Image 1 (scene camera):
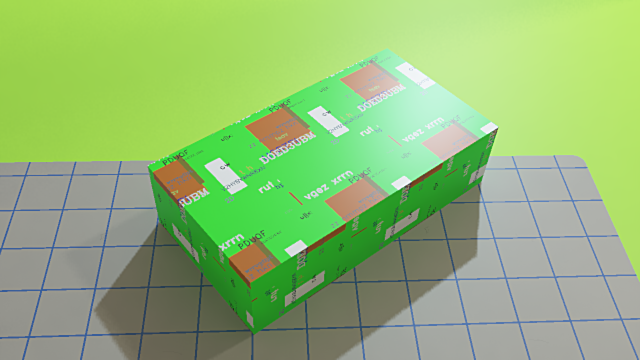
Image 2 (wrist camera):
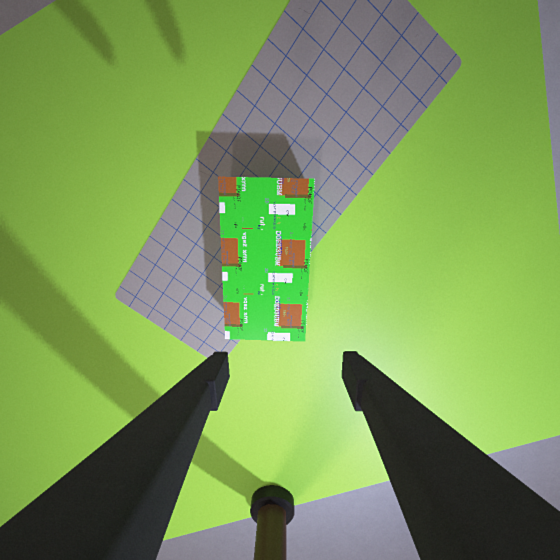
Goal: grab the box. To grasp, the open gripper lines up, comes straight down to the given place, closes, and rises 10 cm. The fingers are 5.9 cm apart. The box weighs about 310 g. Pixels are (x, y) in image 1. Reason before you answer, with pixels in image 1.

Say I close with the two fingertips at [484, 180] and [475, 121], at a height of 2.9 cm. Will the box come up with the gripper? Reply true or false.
Way in: clear.
The fingers overlap it by 2.6 cm from their tips.
They only catch its edge, so the first finger pushes it aside.
Answer: false
